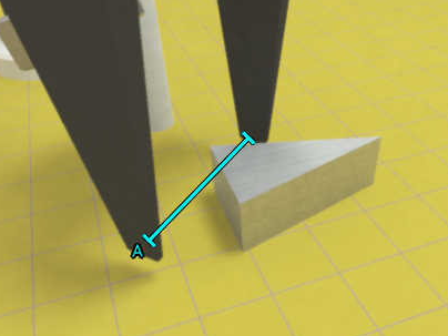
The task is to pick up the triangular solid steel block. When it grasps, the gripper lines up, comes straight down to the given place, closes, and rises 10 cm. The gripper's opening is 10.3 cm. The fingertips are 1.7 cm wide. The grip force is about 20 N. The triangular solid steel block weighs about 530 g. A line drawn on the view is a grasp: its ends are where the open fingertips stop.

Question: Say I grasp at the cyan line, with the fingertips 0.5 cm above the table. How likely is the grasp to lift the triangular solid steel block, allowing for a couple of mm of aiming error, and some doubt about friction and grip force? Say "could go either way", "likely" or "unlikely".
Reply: unlikely
